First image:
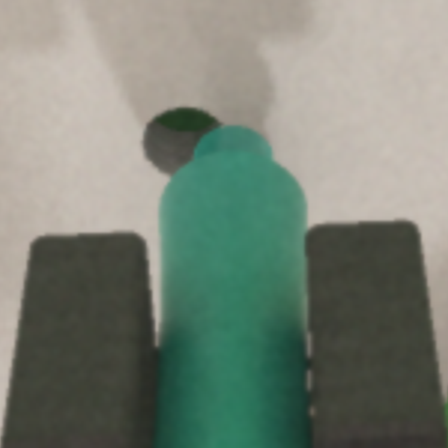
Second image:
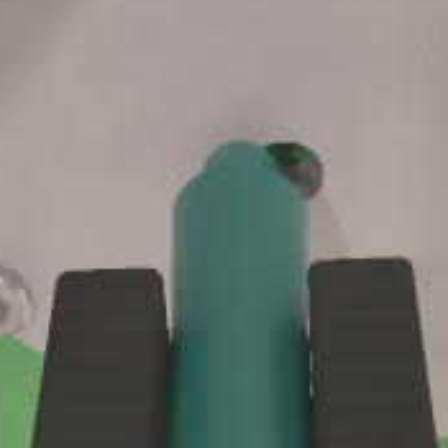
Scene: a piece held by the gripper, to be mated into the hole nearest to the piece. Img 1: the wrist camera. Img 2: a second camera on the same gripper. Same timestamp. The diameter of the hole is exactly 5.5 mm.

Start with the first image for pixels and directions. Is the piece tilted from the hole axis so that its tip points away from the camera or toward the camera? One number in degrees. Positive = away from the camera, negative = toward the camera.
0
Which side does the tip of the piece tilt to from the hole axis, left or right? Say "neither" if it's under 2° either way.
neither
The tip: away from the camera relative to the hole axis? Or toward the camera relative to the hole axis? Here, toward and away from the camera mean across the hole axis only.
Away
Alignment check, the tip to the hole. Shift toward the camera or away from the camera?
Toward
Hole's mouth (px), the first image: [185, 144]
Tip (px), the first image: [233, 157]
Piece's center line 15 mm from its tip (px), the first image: [233, 297]
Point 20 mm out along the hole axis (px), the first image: [182, 337]
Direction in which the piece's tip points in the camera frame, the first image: [-0.06, -0.60, 0.80]
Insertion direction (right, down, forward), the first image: [-0.07, -0.61, 0.79]
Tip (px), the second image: [240, 171]
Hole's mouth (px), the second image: [284, 175]
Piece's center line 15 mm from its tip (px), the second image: [240, 297]
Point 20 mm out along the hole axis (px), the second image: [286, 348]
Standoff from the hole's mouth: 1 mm
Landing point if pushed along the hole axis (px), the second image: [240, 166]
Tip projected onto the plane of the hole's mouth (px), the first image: [233, 152]
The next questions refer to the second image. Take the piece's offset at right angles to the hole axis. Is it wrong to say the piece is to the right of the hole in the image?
Yes
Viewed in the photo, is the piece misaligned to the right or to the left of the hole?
Left
